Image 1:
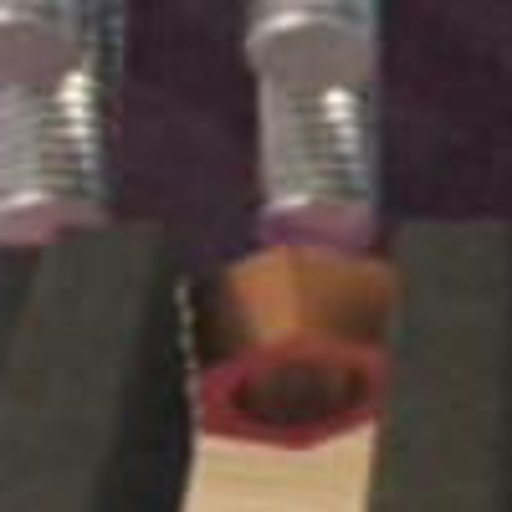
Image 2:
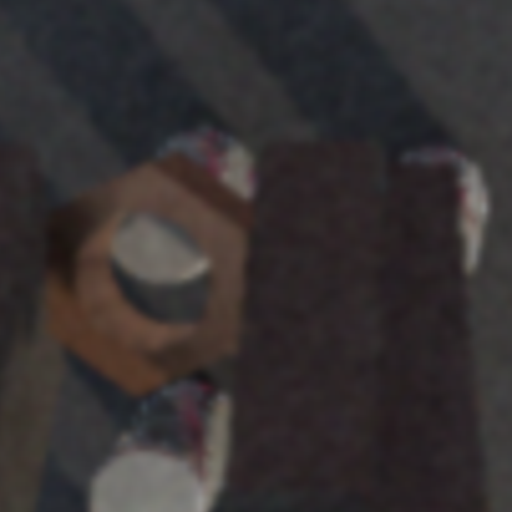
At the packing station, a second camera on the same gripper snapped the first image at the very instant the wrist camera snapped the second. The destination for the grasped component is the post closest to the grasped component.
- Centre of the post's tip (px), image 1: (317, 231)
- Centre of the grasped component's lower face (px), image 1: (287, 302)
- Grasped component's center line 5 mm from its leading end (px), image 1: (300, 392)
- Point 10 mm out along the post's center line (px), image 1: (314, 411)
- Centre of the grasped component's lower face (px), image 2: (173, 260)
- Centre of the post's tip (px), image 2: (162, 226)
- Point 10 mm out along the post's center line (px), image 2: (128, 263)
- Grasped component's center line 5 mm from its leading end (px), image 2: (143, 280)
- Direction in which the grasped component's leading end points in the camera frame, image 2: [0.17, -0.14, 0.97]
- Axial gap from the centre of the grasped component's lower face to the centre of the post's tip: 5 mm
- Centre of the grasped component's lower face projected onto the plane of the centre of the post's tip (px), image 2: (187, 244)
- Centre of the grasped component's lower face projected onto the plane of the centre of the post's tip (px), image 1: (289, 222)

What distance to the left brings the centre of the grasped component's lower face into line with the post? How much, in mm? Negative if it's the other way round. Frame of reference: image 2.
1

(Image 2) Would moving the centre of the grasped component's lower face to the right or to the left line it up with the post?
Left

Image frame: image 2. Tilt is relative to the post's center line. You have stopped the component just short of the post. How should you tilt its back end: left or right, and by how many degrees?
Right, 8°

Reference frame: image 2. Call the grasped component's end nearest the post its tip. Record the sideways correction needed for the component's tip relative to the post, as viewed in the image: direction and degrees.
Left, 8°

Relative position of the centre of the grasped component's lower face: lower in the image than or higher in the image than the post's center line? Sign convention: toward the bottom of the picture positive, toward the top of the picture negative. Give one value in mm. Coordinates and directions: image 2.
1

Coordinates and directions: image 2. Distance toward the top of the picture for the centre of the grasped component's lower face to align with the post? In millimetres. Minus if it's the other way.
1
